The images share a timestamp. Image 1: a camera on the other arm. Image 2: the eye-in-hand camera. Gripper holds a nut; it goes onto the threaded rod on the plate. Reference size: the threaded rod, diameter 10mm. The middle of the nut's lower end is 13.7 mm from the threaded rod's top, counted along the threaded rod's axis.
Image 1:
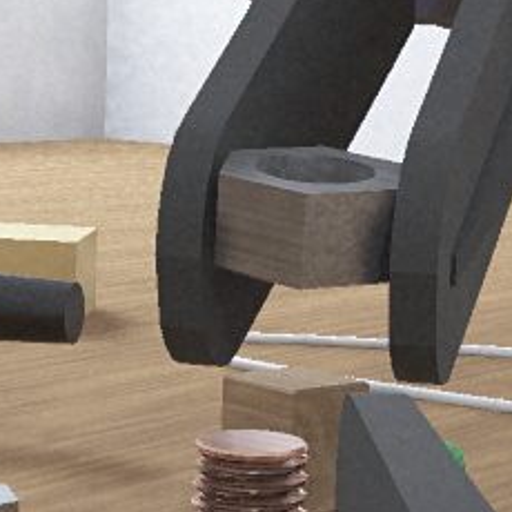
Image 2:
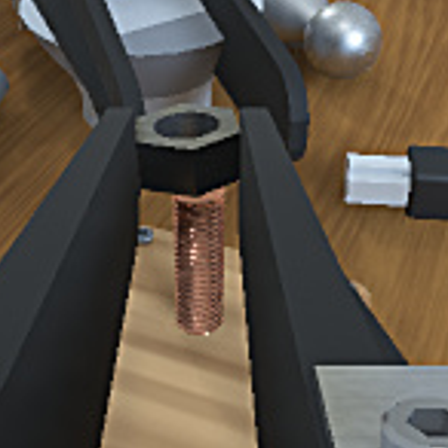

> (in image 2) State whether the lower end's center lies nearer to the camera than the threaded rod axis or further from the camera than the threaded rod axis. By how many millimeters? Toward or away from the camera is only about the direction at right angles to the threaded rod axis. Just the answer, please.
Nearer, 14.2 mm
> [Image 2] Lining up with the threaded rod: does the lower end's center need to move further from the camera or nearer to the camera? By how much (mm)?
Further, 14.2 mm
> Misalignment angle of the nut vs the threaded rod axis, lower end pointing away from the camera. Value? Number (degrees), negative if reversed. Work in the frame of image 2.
-9
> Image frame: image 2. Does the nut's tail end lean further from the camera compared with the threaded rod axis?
Yes
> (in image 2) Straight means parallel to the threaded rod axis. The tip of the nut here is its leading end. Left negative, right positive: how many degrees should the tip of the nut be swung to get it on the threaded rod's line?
-3°
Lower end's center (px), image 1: (308,262)
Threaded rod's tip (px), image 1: (251,440)
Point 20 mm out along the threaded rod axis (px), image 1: (262,204)
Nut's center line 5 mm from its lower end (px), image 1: (312,207)
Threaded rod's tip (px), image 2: (198,188)
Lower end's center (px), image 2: (189,172)
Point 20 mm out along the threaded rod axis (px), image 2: (198,95)
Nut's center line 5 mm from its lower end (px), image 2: (187,144)
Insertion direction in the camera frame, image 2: [0.00, 0.82, 0.57]
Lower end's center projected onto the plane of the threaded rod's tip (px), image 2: (190,237)
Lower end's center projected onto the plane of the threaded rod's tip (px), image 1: (300,411)
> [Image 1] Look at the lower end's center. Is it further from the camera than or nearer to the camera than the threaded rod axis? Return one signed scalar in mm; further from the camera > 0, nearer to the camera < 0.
13.6
